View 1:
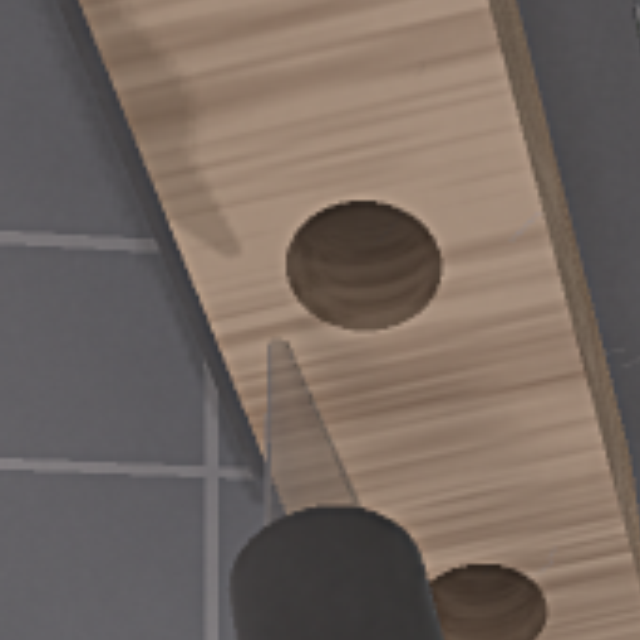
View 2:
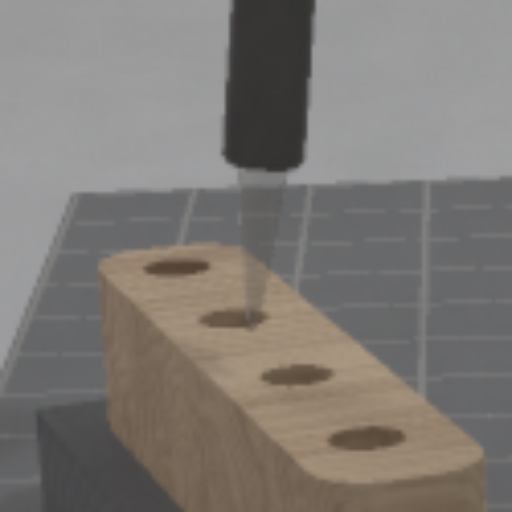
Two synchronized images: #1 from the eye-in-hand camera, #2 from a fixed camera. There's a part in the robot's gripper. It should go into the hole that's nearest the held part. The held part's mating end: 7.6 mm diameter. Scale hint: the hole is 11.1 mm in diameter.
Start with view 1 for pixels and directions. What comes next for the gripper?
Swing the part's rear end 7° to the left and 3° away from the viewer, pivoting on its leading end. Move the part 6.0 mm to the right and 1.2 mm toward the viewer. Then guide it straight in.

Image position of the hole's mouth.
(364, 267)

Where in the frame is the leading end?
(278, 348)

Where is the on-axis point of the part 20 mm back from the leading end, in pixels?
(315, 527)

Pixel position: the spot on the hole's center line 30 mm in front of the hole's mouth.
(374, 552)

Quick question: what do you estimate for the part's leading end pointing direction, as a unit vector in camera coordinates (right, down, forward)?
[-0.23, -0.69, 0.69]

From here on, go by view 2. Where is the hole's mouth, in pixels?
(296, 375)

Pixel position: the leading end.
(252, 329)

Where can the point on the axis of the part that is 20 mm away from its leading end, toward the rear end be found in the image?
(261, 196)

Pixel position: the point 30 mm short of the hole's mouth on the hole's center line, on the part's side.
(284, 179)

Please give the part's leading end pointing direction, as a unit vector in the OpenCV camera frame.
[-0.09, 0.97, 0.23]

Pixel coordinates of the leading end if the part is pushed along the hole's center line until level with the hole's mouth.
(256, 379)

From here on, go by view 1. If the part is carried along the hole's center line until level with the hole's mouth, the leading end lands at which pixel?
(278, 280)

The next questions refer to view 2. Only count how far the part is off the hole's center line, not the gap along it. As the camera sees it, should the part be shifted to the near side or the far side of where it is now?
the far side

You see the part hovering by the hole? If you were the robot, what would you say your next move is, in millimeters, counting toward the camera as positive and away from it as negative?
-1.1 mm
